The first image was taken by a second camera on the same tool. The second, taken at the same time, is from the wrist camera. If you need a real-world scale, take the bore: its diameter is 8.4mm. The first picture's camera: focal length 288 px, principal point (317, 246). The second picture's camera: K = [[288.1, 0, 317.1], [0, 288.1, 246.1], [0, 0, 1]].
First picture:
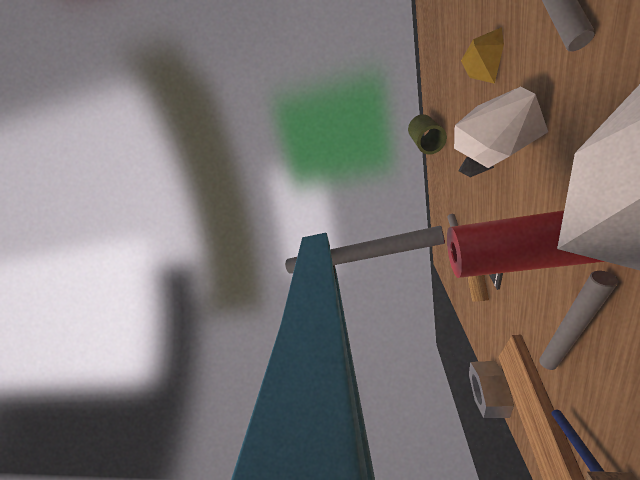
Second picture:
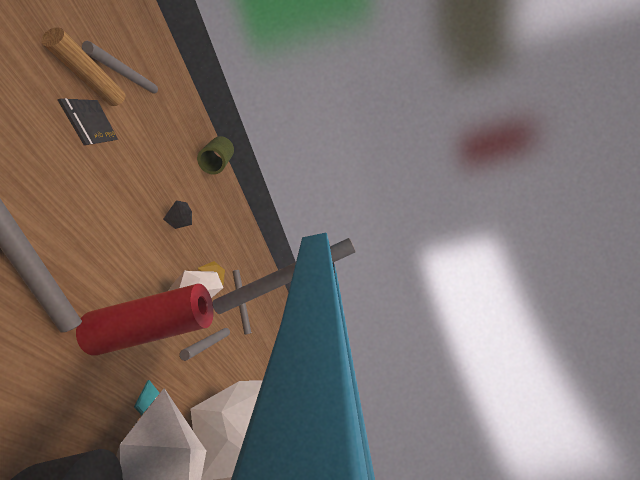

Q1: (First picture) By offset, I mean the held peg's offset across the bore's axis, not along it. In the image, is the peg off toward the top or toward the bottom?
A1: Top
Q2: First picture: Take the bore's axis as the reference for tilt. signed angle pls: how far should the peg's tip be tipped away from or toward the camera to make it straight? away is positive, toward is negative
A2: +9.5°
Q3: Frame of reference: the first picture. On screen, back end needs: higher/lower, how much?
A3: Higher, 3.6°
